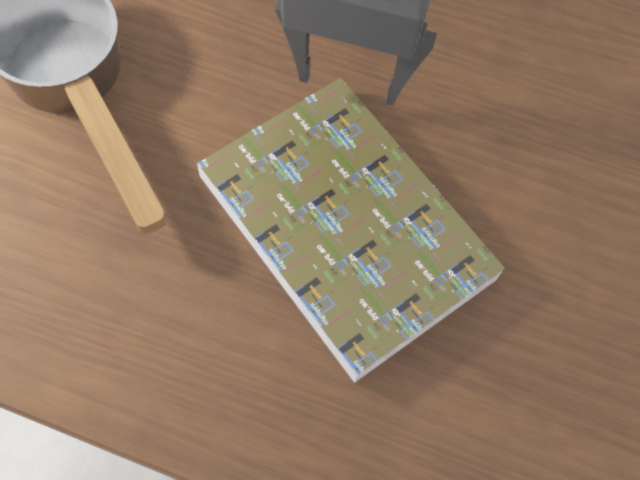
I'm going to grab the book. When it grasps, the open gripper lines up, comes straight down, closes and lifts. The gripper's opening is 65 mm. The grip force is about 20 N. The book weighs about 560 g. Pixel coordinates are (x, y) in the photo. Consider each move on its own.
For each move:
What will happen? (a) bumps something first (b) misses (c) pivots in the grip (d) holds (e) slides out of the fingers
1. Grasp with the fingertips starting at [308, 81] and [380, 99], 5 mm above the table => e
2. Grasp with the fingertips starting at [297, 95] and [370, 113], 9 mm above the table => e
